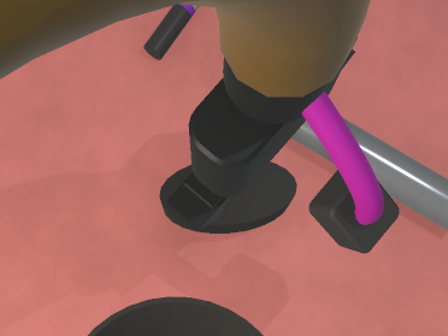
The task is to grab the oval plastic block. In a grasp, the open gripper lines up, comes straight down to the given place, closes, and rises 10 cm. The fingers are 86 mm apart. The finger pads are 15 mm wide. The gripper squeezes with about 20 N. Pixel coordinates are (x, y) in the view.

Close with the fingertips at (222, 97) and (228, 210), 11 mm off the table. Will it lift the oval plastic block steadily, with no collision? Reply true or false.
false
